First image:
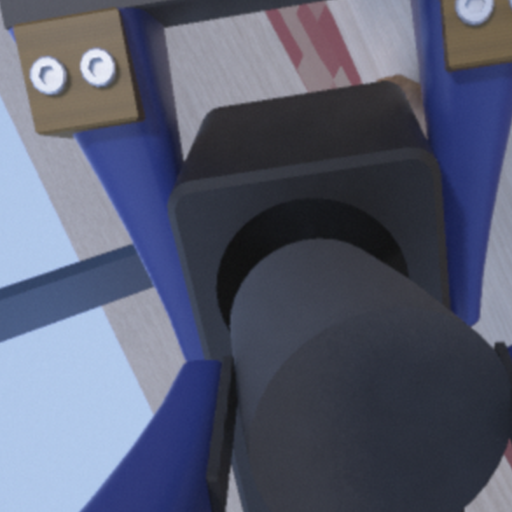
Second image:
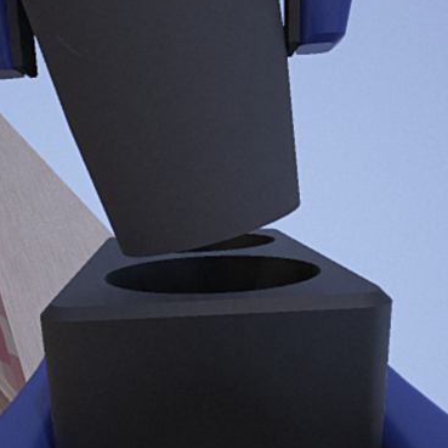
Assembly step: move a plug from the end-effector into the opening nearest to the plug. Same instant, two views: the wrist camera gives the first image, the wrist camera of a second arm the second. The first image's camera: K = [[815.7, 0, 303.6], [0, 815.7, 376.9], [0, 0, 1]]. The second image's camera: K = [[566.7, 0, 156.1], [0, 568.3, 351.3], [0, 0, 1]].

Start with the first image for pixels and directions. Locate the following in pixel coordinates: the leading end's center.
(314, 321)

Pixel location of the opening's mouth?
(312, 291)

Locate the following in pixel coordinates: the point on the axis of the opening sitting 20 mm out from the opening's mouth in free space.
(314, 354)

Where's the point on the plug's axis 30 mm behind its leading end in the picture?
(370, 413)

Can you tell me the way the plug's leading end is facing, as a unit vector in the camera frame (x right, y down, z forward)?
[-0.21, -0.43, 0.88]

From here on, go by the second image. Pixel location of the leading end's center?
(208, 226)

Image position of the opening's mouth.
(210, 271)

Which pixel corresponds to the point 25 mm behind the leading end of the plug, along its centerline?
(160, 37)

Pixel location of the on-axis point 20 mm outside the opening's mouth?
(206, 121)

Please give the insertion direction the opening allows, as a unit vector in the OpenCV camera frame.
[0.05, 0.95, 0.30]

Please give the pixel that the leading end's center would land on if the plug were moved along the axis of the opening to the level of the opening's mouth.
(209, 268)

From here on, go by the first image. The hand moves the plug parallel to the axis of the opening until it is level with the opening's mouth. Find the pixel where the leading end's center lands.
(314, 304)

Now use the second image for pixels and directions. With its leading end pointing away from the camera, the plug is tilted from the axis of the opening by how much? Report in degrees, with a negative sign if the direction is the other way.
4

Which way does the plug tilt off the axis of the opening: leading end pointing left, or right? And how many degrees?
Right, 13°

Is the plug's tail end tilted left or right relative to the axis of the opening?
Left

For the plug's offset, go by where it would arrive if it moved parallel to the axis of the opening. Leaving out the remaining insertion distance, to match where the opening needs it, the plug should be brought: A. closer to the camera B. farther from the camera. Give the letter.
A

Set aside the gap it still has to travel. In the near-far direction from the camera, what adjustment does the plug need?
Move it nearer the camera.
